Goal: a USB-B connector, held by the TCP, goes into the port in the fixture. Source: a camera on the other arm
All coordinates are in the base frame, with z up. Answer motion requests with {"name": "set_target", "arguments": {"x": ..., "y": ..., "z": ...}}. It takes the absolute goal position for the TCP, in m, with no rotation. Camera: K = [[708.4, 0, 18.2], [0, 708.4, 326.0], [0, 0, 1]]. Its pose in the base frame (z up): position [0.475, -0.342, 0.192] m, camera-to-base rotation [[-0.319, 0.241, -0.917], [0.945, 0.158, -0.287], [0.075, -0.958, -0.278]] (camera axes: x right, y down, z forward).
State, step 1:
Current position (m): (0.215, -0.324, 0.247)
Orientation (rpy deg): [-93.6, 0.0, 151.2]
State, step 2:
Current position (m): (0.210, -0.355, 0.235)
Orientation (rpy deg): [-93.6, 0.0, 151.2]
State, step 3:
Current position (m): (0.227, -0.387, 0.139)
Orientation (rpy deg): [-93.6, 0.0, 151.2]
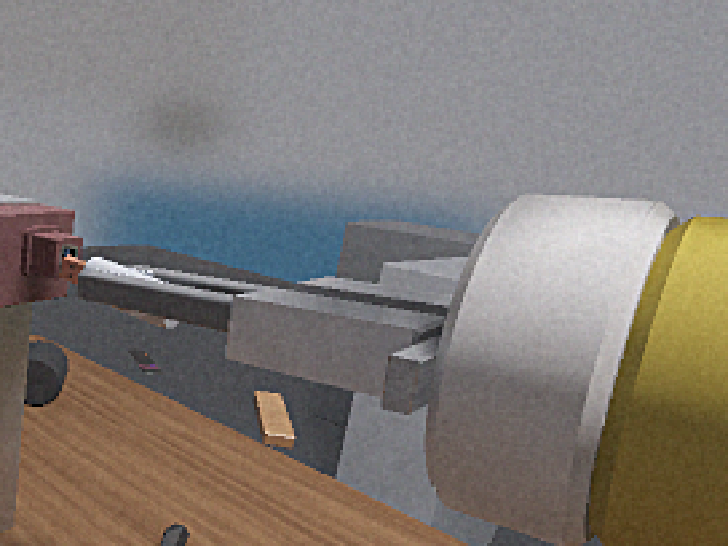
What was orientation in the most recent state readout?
[-93.6, 0.0, 151.2]
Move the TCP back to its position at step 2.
{"name": "set_target", "arguments": {"x": 0.210, "y": -0.355, "z": 0.235}}
